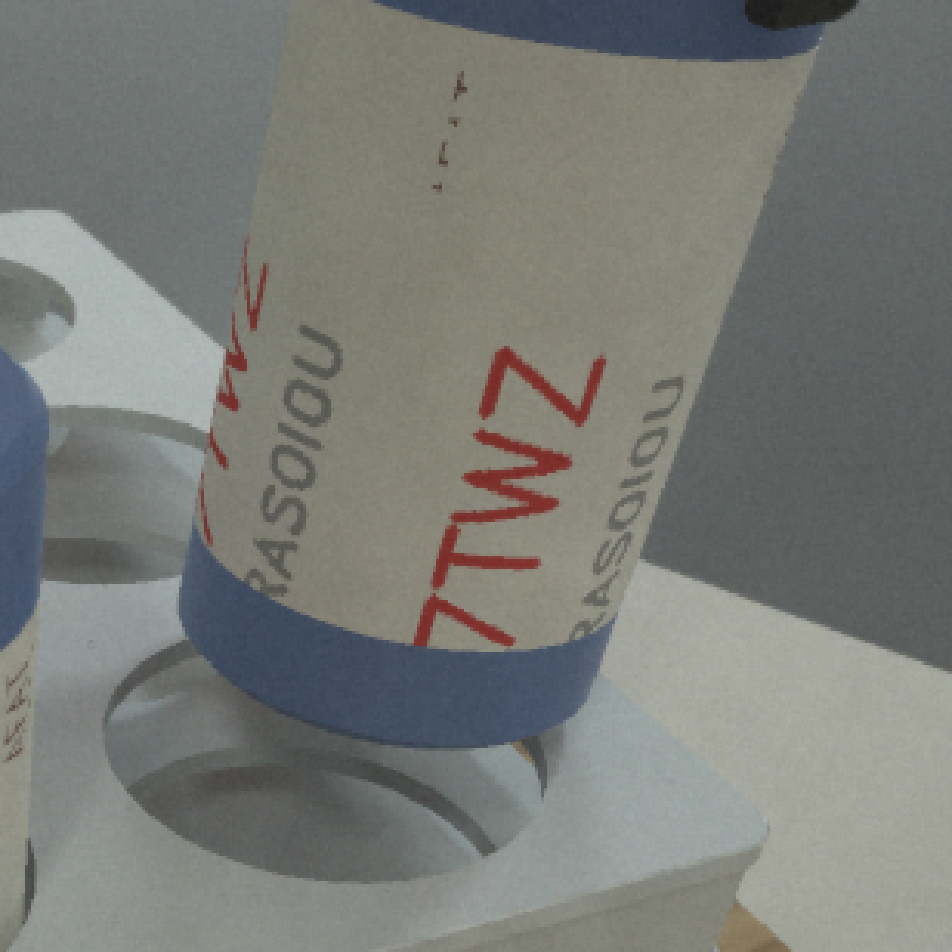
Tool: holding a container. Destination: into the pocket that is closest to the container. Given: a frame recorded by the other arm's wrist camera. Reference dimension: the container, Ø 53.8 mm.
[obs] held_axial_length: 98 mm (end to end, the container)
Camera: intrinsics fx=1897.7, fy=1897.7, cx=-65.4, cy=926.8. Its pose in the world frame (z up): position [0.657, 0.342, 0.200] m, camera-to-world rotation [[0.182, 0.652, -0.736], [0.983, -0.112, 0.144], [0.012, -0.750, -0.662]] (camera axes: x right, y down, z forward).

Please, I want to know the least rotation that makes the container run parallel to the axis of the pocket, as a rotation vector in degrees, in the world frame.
[5, 3, 0]
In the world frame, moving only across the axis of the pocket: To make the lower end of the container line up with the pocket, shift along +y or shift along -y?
-y
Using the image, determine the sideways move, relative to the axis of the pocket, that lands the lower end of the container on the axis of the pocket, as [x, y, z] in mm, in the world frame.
[9.0, -9.8, 0.0]
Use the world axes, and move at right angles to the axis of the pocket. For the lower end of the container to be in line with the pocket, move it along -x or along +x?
+x
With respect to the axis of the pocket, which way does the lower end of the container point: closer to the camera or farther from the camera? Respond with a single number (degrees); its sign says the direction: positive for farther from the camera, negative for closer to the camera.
-5
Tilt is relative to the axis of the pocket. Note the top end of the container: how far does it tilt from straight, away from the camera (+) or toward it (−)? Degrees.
5°
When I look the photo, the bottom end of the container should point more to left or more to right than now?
right
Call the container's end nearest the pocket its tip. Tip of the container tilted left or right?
Left
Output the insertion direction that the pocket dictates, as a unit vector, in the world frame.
[0.00, 0.00, -1.00]
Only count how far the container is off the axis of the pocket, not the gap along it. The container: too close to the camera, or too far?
Too far
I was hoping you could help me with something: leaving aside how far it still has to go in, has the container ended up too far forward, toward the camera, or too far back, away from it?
back
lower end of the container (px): [379, 646]
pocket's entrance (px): [322, 741]
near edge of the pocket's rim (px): [294, 877]
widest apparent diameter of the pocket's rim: 446 px
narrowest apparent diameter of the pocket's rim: 253 px
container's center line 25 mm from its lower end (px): [428, 466]
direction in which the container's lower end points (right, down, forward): [-0.09, 0.79, 0.61]
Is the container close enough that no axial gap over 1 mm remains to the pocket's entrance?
no
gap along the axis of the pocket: 8 mm
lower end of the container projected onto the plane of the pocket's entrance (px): [370, 695]
